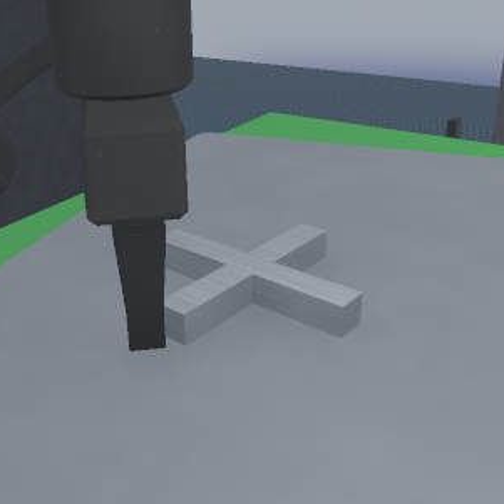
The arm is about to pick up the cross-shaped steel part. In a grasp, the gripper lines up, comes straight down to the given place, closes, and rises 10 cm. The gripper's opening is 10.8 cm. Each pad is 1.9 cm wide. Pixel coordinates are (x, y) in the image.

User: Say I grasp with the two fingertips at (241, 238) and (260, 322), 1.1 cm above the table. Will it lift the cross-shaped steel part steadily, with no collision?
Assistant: Yes
